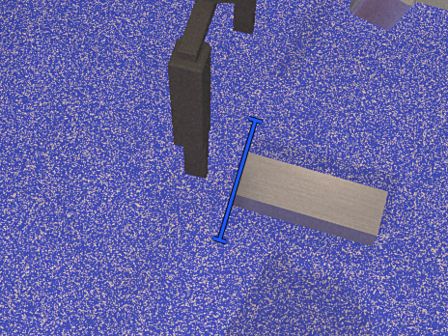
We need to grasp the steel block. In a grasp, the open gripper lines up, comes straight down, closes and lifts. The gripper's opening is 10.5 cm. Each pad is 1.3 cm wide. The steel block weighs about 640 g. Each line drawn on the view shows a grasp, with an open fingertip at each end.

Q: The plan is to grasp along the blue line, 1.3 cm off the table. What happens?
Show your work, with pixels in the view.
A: Open fingertips: (219, 240) and (255, 120)
Way in: clear.
The fingers overlap it by 0.7 cm from their tips.
Width at the pads: 3.6 cm
Once gripped, the pads press on it head-on.
Weight: about 640 g
Center of mass: (307, 198), 5.2 cm horizontally from the middle of where it's gripped
That's more twist than the pads can resist.
Answer: It swings in the fingers, since they grip too far from its center of mass.
